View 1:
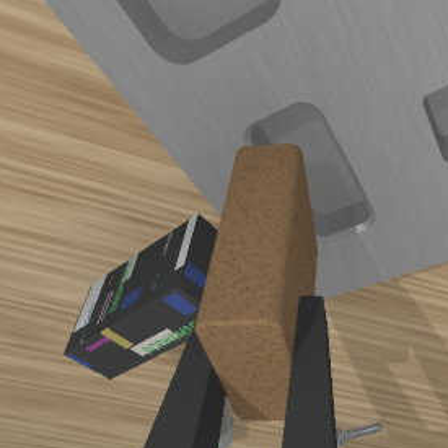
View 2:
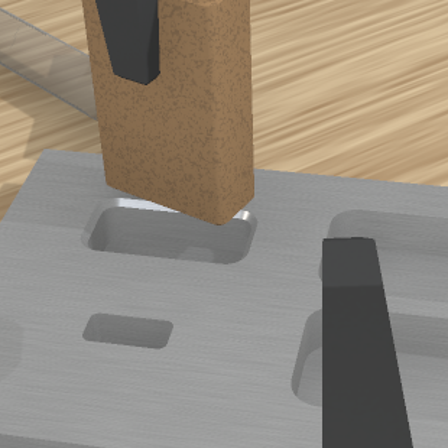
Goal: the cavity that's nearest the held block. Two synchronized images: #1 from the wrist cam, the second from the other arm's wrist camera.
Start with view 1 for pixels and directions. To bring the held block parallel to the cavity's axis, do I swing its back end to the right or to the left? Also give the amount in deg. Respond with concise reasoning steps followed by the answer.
Tip at (280, 205)
50 mm back along its center line: (263, 324)
If it were straight, that would be at (263, 324)
The difference has a component of 0.0 px to the right
At about 3.75 px/mm, that's 0.0 / 3.75 = 0.0 mm
Its back end leans asin(0.0 / 50) = 0° that way
Answer: 0 degrees
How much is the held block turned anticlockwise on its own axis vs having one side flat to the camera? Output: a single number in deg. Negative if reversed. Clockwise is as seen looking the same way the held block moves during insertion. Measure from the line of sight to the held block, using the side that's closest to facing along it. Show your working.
Across its tip, its midline runs from (252, 206) to (308, 203)
Square to the camera, that would run from (252, 199) to (308, 210)
So it's rolled about 17° anticlockwise
Answer: 17
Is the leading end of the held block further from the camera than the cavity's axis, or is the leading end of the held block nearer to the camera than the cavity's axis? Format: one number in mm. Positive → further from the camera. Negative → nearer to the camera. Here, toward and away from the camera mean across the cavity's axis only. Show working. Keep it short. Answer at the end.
View 1: tip at (280, 205), cavity at (313, 181)
View 2: tip at (179, 190), cavity at (169, 229)
Let g be the gap along the axis, d the offset away from view 1's camera, and s the offset to the right in view 1
s ≈ -9.7 mm
In view 1 it looks 8.2 mm out along the axis: 0.59 g + 0.81 d + 0.04 s = 8.2
In view 2 it looks 11.5 mm out along the axis: 0.81 g + 0.47 d - 0.36 s = 11.5
Solving: g = 6.5 mm, d = 5.9 mm
Answer: 5.9
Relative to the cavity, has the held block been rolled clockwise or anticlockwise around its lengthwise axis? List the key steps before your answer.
Across its tip, its midline runs from (252, 206) to (308, 203)
Matched to the cavity, that would run from (256, 214) to (305, 195)
So it's rolled about 21° clockwise
Answer: Clockwise
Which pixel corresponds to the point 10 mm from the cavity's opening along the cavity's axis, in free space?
(311, 201)
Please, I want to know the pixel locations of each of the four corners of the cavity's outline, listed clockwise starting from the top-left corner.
(243, 134), (310, 102), (374, 222), (316, 243)
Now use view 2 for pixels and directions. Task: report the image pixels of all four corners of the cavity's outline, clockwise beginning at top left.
(104, 200), (254, 215), (238, 261), (82, 245)
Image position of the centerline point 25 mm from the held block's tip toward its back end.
(173, 116)
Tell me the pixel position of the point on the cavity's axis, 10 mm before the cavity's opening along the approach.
(167, 202)
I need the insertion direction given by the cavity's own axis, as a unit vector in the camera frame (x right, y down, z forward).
[0.02, 0.71, 0.70]
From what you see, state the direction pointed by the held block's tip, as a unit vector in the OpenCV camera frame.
[0.02, 0.71, 0.70]
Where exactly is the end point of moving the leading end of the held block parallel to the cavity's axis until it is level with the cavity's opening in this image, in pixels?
(181, 208)
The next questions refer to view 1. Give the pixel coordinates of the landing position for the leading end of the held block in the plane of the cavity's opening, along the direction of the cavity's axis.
(282, 192)
